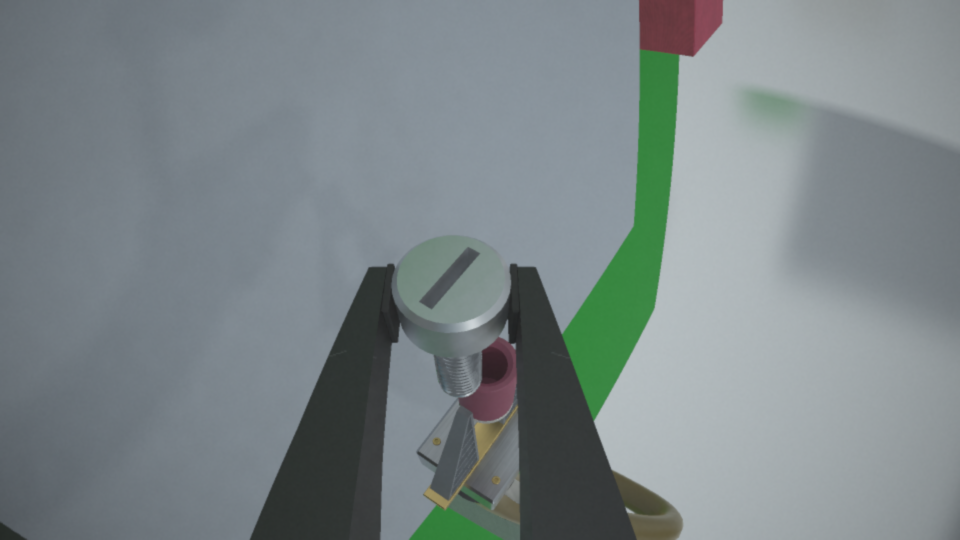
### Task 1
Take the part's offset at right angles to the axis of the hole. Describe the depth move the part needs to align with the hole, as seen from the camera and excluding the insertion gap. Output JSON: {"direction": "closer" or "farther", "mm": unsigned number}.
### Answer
{"direction": "farther", "mm": 11.0}
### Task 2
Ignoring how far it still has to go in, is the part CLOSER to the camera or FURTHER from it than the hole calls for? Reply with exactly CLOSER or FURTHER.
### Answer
CLOSER
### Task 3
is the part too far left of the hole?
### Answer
yes
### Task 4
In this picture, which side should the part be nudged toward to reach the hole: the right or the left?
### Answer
It should be nudged toward the right.
